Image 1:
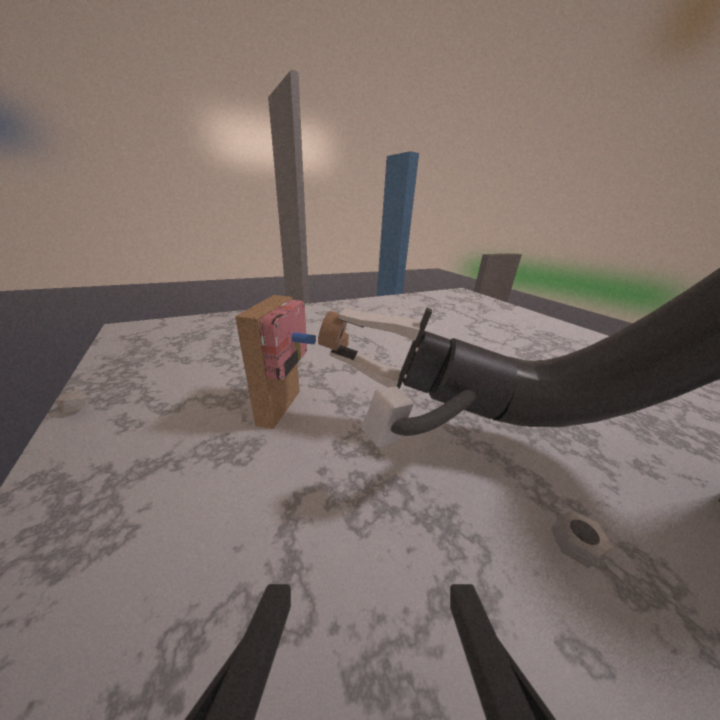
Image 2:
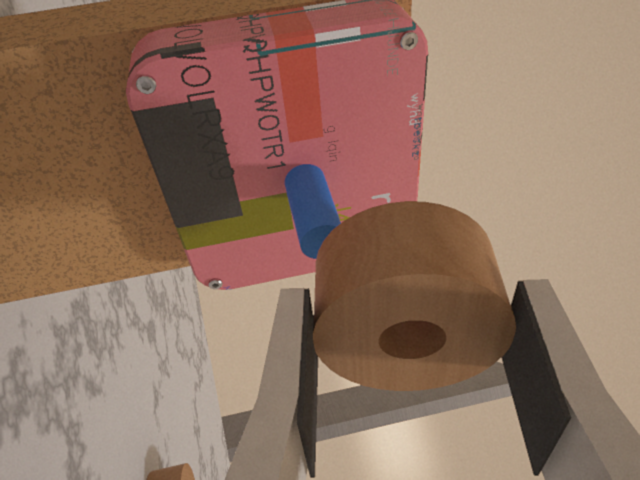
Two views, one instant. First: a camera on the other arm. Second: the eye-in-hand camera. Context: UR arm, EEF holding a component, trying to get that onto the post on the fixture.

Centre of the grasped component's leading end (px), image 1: [324, 327]
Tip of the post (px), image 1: [314, 339]
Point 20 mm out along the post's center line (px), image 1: [331, 342]
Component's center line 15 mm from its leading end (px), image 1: [337, 332]
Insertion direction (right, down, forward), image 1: [-0.98, -0.14, 0.12]
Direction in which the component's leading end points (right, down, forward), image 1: [-0.94, -0.33, 0.02]
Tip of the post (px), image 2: [323, 242]
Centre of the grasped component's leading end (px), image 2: [402, 267]
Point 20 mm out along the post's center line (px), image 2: [342, 308]
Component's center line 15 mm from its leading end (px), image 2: [409, 322]
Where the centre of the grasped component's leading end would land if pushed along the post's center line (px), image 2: [387, 231]
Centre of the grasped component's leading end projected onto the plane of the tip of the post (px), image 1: [314, 326]
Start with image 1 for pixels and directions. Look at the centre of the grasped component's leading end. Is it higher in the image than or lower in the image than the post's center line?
Higher
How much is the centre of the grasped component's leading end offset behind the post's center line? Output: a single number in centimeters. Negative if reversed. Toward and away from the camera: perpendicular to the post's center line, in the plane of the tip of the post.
-0.6
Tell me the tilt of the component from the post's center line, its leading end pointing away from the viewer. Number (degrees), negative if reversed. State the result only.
-5
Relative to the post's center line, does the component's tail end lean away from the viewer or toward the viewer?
Away
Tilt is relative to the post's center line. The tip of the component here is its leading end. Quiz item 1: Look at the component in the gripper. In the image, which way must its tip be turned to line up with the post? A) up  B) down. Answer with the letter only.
B
